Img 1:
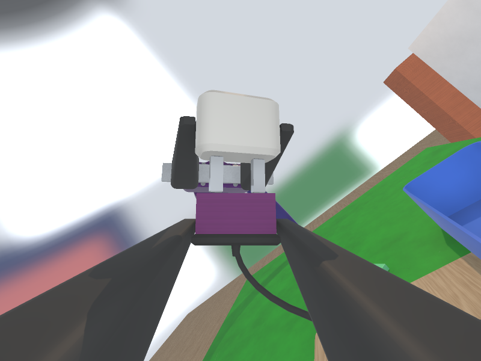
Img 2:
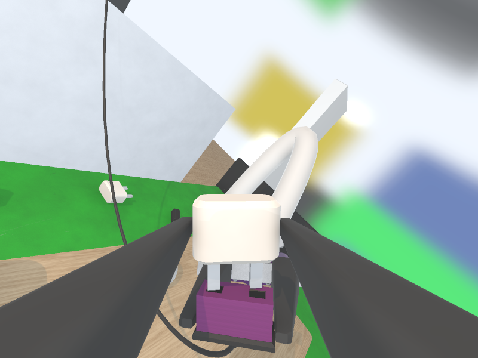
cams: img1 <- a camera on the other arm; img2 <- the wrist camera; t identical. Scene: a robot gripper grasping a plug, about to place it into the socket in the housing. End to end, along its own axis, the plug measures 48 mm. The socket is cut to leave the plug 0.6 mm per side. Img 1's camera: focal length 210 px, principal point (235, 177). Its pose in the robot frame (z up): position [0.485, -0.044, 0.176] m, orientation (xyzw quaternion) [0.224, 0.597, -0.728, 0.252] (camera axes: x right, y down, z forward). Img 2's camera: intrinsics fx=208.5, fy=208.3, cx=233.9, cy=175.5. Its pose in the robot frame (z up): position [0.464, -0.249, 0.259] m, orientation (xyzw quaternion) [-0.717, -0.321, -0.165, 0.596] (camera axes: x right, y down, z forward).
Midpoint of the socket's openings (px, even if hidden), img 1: (235, 194)
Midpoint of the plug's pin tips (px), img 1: (237, 192)
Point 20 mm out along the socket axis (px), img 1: (235, 156)
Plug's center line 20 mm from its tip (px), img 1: (237, 154)
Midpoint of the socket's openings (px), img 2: (235, 291)
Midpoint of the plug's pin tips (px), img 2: (234, 287)
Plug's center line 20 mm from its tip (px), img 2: (235, 250)
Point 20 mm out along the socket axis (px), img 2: (236, 253)
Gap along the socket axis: 0.6 mm
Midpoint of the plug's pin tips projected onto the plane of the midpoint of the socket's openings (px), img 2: (234, 288)
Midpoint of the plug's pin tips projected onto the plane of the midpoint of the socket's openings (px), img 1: (237, 194)
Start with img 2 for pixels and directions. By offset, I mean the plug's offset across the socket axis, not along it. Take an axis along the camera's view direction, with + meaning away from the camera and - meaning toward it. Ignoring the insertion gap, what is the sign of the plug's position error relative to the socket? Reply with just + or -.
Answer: +
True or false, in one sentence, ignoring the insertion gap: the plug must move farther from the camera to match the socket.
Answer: False, it must not move farther from the camera.
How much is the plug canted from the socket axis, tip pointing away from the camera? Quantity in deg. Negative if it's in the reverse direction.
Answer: 0
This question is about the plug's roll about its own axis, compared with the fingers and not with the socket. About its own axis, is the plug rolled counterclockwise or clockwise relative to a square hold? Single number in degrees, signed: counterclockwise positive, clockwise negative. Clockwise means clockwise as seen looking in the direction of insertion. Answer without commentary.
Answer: 6
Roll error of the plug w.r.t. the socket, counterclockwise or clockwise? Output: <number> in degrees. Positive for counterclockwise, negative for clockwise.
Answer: 15
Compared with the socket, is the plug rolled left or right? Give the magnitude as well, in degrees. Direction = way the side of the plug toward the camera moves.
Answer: 15° right
